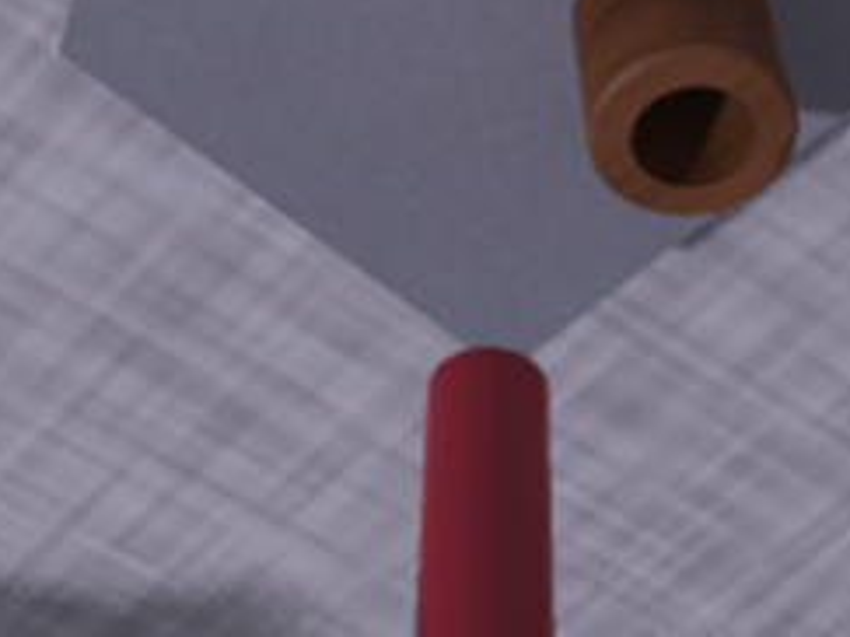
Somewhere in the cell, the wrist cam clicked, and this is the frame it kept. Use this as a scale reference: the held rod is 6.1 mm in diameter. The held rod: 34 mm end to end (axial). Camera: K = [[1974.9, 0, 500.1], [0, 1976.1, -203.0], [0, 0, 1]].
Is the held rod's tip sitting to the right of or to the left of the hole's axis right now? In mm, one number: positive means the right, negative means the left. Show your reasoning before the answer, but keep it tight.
Tip at [488, 385], hole at [693, 137]
Gap along the axis ≈ 21.0 mm
Pushed straight in, it lands at [476, 123]
Its miss has a component of 214.0 px to the left
Scale that way ≈ 16.87 px/mm
Offset = 214.0 / 16.87 = 12.7 mm
Answer: -12.7
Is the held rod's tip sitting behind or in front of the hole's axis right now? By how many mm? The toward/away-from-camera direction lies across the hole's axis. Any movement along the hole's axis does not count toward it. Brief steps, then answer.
Tip at [488, 385], hole at [693, 137]
Gap along the axis ≈ 21.0 mm
Pushed straight in, it lands at [476, 123]
Its miss has a component of 39.5 px toward the viewer
Scale that way ≈ 13.46 px/mm
Offset = 39.5 / 13.46 = 2.9 mm
Answer: in front, 2.9 mm
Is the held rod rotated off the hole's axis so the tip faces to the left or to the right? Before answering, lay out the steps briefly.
Tip at [488, 385]
10 mm back along its center line: [486, 549]
If it were straight, that would be at [495, 548]
The difference has a component of 9.8 px to the left
At about 22.08 px/mm, that's 9.8 / 22.08 = 0.4 mm
Its back end leans asin(0.4 / 10) = 2° that way, so its tip points to the right
Answer: right
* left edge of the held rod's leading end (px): [436, 389]
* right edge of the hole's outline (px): [757, 129]
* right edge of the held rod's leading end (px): [540, 381]
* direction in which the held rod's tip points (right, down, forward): [0.00, -0.48, 0.88]
